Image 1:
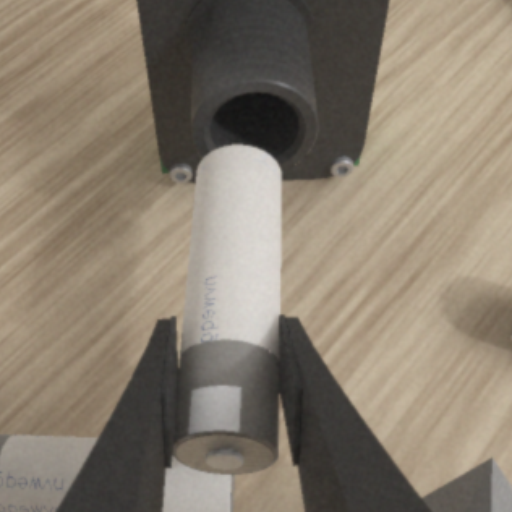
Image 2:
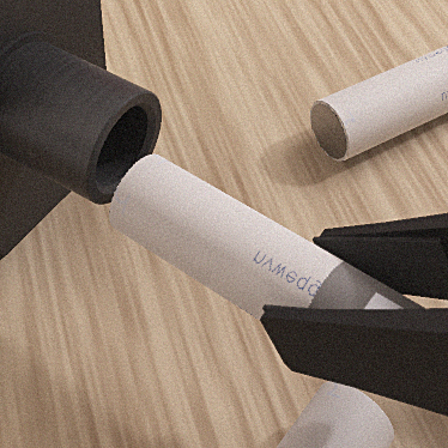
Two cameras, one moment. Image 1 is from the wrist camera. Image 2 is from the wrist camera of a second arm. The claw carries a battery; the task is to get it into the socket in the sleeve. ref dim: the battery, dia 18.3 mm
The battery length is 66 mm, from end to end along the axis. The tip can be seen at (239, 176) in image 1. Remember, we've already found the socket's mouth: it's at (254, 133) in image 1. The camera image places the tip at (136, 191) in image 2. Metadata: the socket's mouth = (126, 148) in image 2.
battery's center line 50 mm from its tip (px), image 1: (228, 378)
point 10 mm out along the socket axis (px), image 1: (256, 168)
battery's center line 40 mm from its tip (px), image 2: (290, 284)
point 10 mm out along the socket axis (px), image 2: (164, 168)
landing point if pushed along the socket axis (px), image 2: (118, 182)
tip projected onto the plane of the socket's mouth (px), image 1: (238, 160)
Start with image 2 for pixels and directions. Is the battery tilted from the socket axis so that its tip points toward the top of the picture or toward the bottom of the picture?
up
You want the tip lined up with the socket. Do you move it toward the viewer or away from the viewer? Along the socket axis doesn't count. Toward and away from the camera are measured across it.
toward
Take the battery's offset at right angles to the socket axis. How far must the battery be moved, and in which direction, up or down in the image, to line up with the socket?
7.1 mm up
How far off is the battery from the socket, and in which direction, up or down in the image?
7.1 mm down
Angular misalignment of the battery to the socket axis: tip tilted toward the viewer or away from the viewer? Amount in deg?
away, 2°
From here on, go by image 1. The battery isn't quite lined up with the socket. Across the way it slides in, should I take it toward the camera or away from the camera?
toward
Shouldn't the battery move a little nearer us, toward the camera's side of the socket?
Yes
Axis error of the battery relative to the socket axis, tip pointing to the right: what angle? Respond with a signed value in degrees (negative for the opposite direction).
4
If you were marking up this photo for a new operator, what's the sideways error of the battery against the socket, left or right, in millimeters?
Left, 3.8 mm
